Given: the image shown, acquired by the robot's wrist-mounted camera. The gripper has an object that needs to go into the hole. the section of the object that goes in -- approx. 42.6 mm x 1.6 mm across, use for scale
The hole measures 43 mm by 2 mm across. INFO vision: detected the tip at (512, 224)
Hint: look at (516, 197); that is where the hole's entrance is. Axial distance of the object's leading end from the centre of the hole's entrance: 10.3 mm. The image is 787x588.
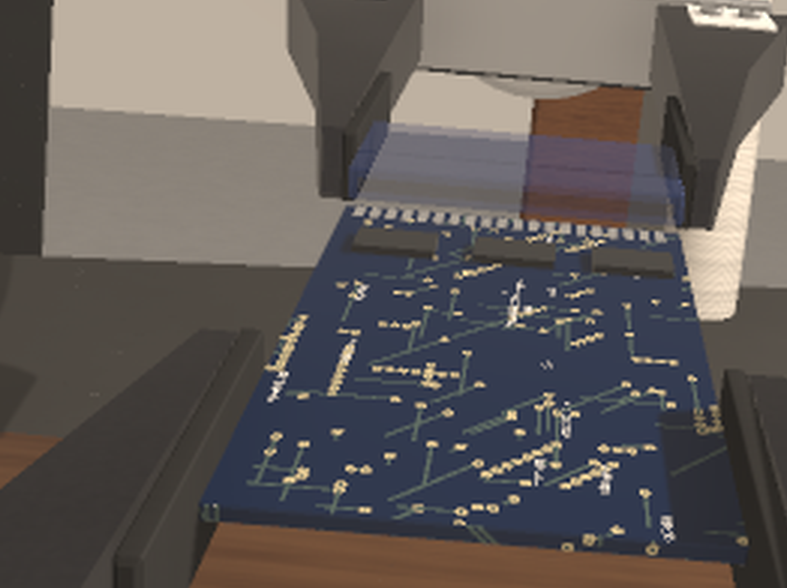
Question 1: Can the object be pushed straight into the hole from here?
Yes. It's lined up and straight, so slide it straight in.
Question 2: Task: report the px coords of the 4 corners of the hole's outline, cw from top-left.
(358, 177), (674, 204), (673, 217), (357, 191)
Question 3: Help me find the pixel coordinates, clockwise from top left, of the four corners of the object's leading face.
(348, 204), (677, 232), (676, 243), (348, 216)
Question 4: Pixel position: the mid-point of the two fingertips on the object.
(491, 397)
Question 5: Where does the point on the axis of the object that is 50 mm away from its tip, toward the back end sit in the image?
(489, 414)
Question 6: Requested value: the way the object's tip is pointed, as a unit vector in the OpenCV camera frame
[0.01, -0.32, 0.95]
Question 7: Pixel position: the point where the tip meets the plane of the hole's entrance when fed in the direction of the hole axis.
(516, 197)
